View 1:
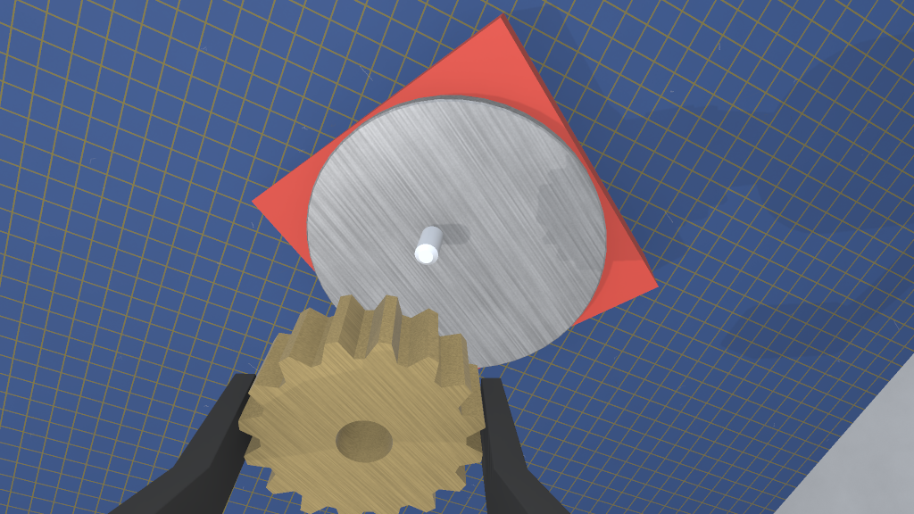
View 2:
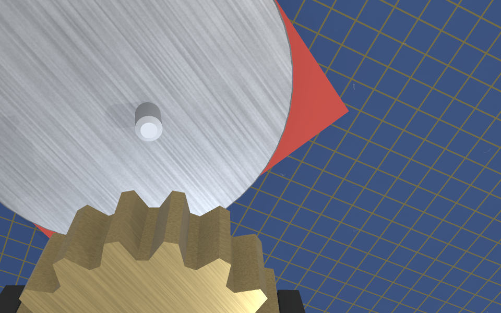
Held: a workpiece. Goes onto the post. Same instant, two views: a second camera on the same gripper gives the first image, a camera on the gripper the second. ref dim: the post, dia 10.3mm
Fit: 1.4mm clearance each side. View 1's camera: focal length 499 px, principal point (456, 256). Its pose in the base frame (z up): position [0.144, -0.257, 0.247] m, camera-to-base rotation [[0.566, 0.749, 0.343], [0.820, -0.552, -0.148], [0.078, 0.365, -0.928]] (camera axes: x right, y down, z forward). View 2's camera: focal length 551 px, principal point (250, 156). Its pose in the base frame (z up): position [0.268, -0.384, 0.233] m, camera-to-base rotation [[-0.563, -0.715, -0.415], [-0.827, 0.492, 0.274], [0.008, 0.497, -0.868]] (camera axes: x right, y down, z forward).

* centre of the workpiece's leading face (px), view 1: (373, 385)
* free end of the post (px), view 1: (425, 256)
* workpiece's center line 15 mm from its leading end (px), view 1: (366, 427)
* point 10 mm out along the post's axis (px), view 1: (421, 268)
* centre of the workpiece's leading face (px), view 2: (158, 292)
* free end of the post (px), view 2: (148, 130)
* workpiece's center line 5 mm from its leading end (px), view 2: (155, 306)
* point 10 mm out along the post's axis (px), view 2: (149, 139)
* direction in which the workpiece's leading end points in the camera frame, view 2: [-0.04, -0.43, 0.90]
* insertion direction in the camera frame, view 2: [-0.19, -0.38, 0.91]
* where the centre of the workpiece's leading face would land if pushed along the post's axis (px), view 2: (149, 153)
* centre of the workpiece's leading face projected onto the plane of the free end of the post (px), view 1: (426, 237)
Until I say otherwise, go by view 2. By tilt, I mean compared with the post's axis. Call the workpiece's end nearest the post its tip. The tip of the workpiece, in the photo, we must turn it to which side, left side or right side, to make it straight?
left
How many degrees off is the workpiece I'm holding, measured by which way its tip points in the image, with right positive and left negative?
8°
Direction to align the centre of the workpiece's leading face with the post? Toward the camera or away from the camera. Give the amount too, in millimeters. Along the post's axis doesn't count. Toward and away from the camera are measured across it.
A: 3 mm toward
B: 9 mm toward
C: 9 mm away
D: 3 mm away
B
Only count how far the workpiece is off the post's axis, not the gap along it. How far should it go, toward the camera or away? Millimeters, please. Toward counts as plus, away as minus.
+9 mm
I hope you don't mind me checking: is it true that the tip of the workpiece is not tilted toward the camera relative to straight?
No
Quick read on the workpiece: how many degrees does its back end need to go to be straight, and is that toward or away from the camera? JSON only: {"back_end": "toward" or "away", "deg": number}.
{"back_end": "toward", "deg": 3}
